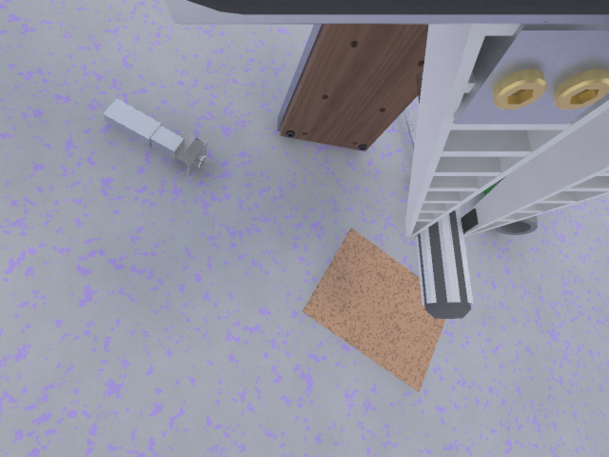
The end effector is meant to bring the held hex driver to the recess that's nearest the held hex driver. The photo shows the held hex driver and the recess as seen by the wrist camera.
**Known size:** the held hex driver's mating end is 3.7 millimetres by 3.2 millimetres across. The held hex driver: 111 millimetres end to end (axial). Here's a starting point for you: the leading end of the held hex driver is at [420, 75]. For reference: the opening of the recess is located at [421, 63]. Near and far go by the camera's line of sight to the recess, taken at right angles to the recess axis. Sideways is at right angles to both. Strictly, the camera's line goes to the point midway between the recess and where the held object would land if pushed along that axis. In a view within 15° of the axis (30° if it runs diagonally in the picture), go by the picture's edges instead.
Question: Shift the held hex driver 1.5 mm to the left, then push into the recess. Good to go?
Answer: Not yet. That move goes the wrong way. Roll the held hex driver 15° clockwise, as seen from its rear end. Shift the held hex driver 1.5 mm to the right. Then push it straight in.
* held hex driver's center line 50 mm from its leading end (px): [431, 169]
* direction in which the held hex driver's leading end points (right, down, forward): [0.01, -0.95, 0.31]
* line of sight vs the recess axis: 48°
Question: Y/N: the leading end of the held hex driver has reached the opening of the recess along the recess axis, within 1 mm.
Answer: no
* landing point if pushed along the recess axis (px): [418, 64]
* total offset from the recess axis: 1.5 mm
